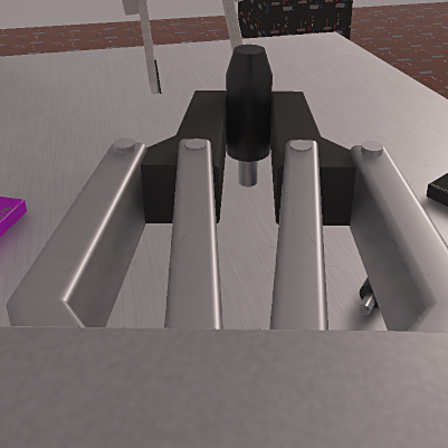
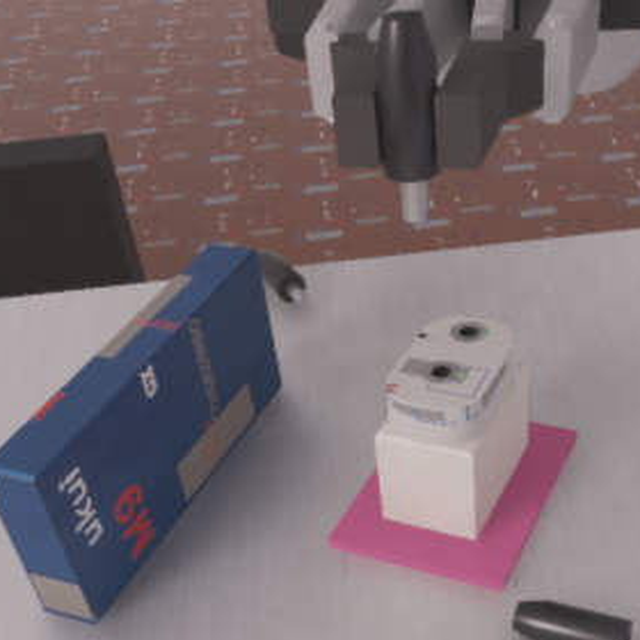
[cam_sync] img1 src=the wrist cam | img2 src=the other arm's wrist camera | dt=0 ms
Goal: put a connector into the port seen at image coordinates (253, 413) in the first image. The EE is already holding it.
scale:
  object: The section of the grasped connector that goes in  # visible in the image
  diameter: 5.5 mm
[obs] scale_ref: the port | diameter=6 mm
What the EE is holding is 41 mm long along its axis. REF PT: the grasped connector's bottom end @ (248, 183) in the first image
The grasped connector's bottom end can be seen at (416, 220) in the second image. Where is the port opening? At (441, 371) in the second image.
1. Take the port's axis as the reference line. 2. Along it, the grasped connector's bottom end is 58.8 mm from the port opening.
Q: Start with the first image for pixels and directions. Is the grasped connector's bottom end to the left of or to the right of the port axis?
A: left

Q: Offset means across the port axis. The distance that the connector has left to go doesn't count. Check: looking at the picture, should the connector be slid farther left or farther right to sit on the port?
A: Farther right

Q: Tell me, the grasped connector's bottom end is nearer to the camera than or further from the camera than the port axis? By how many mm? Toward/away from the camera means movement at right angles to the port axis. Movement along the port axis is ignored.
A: further, 28 mm

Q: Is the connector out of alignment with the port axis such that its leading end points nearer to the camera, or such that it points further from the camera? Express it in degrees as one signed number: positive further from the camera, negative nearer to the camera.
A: +1

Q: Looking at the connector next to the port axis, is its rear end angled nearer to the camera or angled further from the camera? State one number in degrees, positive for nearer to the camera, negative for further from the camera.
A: +1
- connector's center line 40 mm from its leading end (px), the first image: (249, 52)
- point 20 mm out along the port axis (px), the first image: (254, 361)
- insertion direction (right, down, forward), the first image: [-0.01, 0.92, 0.38]
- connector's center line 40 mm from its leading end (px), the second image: (403, 21)
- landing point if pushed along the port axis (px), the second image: (430, 433)
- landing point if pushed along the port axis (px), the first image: (246, 337)
